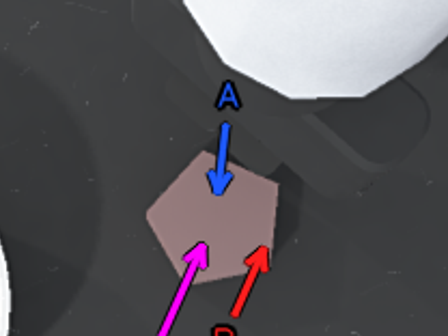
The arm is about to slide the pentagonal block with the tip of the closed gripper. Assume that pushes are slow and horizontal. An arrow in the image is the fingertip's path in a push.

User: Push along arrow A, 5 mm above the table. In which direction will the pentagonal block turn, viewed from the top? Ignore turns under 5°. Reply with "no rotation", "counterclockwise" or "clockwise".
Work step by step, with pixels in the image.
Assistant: The push goes from (225, 125) to (218, 191).
In the image, it goes mostly down.
The center of mass is at (215, 221).
The push's line passes through the center of mass.
Pushing down, through the center of mass, slides it with almost no turn.
Answer: no rotation
